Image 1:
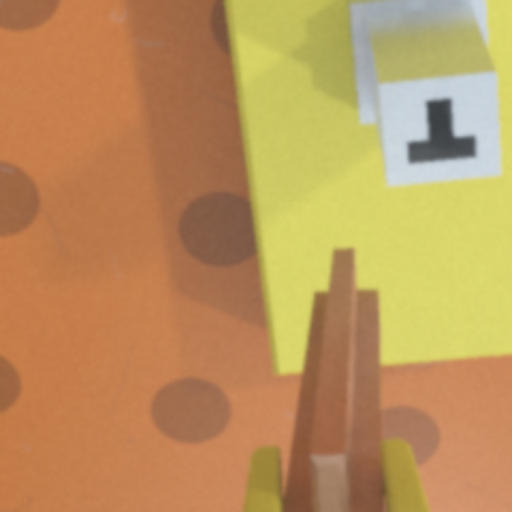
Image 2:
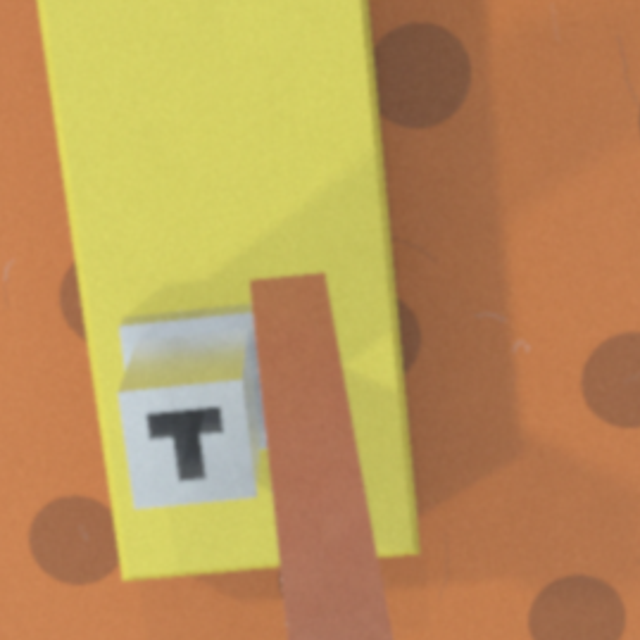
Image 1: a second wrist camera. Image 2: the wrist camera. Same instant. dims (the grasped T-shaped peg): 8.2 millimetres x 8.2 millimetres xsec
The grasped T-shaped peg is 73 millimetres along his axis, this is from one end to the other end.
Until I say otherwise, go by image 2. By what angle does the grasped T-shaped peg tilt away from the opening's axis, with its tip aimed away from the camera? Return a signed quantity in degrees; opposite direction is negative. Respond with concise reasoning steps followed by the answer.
Tip at [289, 305]
50 mm back along its center line: [334, 618]
If it were straight, that would be at [286, 458]
The difference has a component of 163.9 px away from the camera
At about 11.32 px/mm, that's 163.9 / 11.32 = 14.5 mm
Its rear end leans asin(14.5 / 50) = 17° that way, so its tip points toward the camera
So: -17

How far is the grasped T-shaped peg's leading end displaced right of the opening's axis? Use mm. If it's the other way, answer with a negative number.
9.5

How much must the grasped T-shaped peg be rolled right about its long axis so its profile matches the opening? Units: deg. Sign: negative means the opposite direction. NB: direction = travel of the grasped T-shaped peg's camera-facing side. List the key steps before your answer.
Across its tip, its midline runs from [256, 308] to [321, 302]
Matched to the opening, that would run from [256, 309] to [321, 301]
So it's rolled about 2° right
So: -2

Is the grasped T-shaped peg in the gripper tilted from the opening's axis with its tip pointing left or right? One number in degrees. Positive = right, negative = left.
-7

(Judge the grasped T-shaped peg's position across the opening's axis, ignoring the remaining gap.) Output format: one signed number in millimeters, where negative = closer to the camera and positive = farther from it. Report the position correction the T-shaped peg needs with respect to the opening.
19.6

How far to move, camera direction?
19.6 mm away from the camera.
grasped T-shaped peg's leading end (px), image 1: [345, 278]
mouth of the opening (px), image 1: [440, 130]
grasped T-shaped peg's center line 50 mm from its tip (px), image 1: [336, 408]
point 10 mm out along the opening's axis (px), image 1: [450, 166]
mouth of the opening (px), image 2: [187, 445]
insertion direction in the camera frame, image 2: [0.06, -0.27, 0.96]
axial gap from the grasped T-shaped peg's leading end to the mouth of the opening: 5.8 mm
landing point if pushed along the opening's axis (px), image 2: [289, 292]
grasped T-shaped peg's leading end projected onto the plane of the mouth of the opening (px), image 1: [343, 255]
